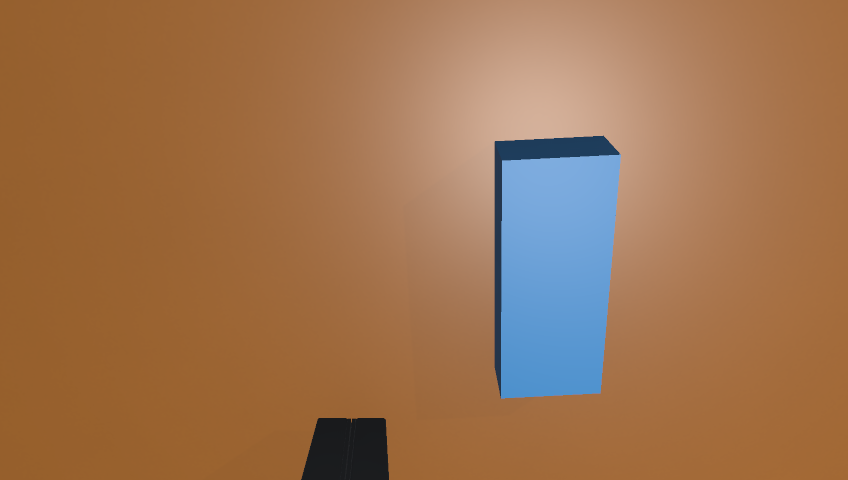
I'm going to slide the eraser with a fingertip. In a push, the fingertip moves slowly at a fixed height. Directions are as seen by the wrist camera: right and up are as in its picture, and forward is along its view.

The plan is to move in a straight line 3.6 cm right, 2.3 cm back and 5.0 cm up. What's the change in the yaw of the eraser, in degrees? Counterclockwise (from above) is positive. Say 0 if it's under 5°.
-13
